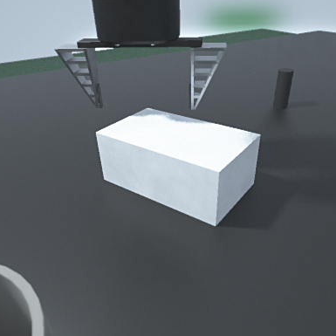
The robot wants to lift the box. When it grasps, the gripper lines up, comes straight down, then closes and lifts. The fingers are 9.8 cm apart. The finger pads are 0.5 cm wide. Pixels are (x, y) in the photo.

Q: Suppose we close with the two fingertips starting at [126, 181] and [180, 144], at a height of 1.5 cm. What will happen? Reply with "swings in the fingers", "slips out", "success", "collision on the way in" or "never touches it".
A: success
